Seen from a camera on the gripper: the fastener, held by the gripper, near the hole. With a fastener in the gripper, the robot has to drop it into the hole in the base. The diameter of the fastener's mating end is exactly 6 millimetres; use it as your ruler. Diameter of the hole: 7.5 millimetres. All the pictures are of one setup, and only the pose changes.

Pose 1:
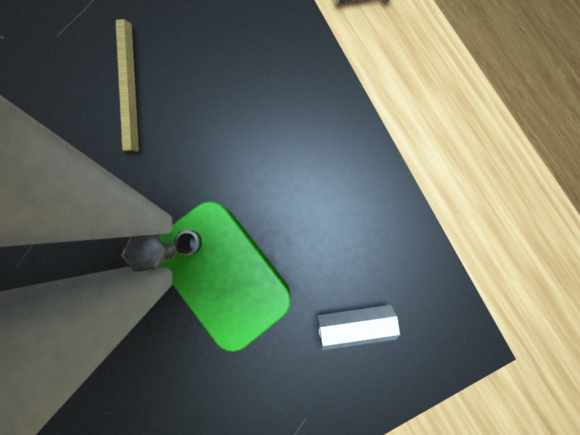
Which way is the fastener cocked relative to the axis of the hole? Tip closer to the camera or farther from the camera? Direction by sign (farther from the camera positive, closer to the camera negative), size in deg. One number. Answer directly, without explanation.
8

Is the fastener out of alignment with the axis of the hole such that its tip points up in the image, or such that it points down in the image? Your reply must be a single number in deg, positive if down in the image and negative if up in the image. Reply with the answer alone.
0
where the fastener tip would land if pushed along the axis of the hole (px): (185, 251)

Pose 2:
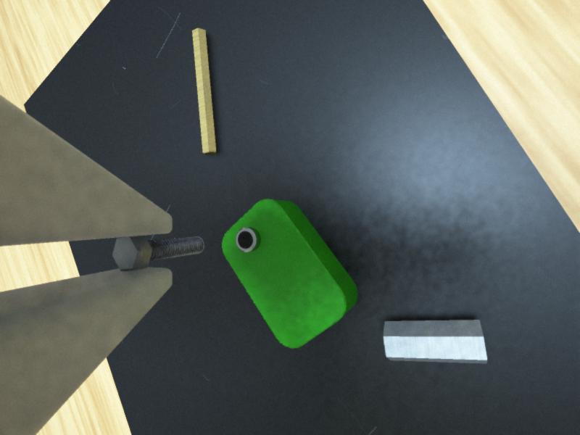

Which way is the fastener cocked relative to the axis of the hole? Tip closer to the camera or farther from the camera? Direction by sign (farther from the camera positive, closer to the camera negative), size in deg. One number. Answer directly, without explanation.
0

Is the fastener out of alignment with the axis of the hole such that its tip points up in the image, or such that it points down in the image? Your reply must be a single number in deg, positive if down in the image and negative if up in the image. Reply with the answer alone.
0
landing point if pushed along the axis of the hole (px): (245, 239)

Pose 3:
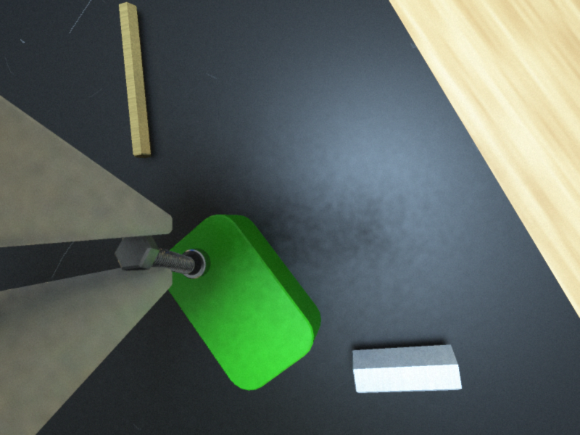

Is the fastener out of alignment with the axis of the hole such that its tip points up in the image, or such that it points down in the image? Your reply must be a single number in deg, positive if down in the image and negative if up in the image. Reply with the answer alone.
16
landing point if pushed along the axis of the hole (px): (190, 264)

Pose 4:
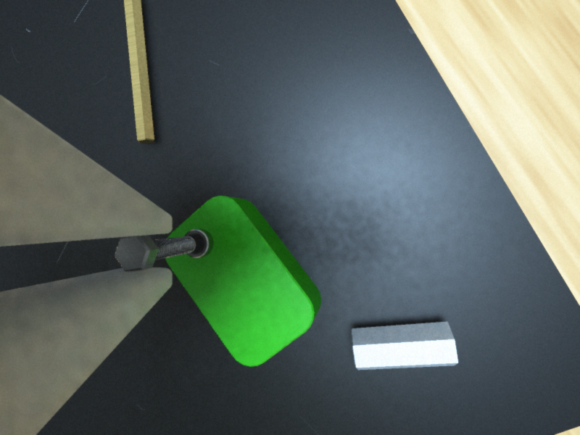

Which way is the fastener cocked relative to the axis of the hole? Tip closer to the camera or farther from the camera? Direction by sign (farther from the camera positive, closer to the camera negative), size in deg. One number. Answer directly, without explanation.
0

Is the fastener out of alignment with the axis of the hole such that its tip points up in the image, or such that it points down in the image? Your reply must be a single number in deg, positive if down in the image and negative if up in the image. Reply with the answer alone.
0
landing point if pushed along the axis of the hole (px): (194, 243)

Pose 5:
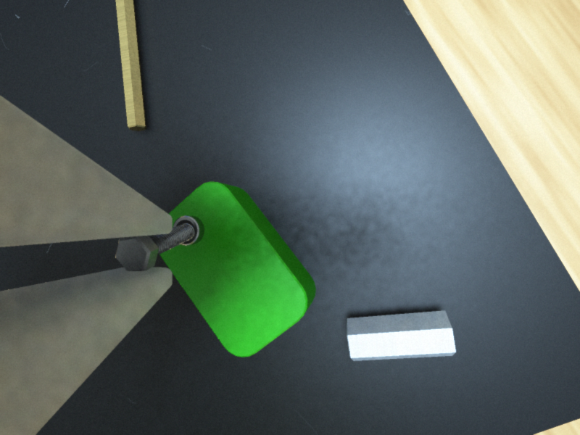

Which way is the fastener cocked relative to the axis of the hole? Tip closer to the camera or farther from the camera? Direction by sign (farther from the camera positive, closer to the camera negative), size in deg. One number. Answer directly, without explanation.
0

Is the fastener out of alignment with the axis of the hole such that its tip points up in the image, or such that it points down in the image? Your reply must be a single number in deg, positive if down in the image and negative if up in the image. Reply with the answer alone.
-10
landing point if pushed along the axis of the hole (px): (188, 231)

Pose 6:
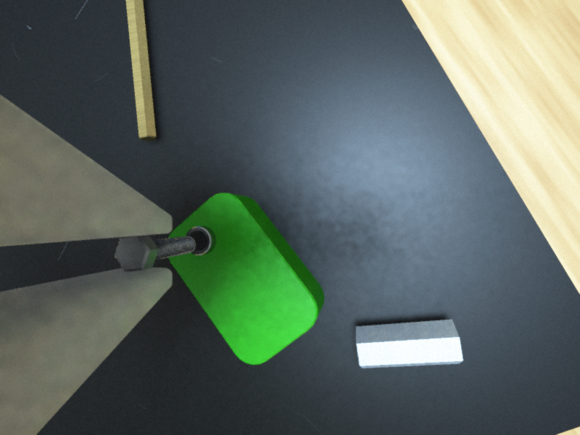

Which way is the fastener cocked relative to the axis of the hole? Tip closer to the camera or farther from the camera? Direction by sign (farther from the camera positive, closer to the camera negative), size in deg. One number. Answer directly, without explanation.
0

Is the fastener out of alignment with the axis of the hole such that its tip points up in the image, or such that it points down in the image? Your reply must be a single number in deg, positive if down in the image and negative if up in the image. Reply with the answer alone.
0
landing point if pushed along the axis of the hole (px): (194, 243)

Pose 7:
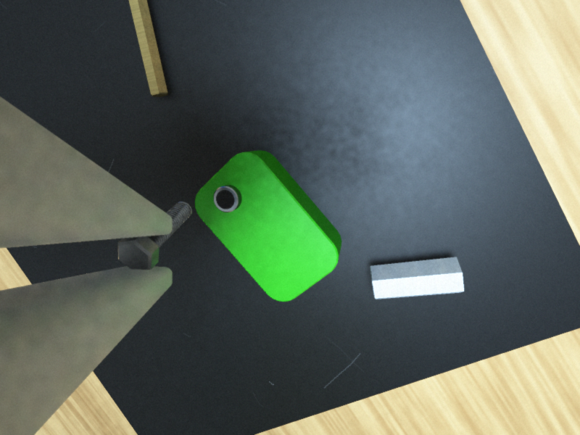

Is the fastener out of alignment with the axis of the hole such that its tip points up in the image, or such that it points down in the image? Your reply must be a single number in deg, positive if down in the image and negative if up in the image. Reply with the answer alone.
-14
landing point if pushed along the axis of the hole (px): (208, 199)

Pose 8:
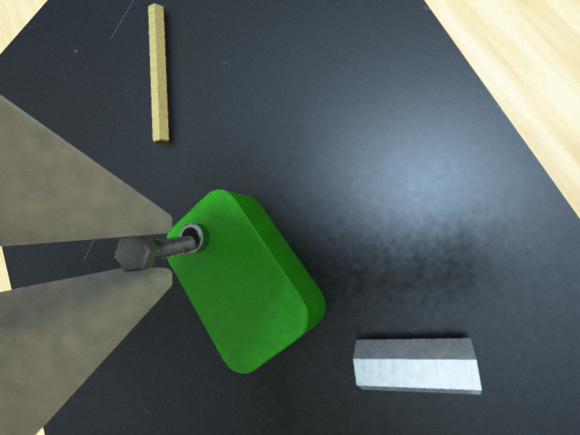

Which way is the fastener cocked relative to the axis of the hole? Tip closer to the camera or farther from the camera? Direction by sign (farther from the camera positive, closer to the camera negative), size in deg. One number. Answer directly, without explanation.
10

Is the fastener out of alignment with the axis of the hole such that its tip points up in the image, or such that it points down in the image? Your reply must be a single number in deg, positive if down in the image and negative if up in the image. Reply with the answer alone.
-4
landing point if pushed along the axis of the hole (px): (189, 244)
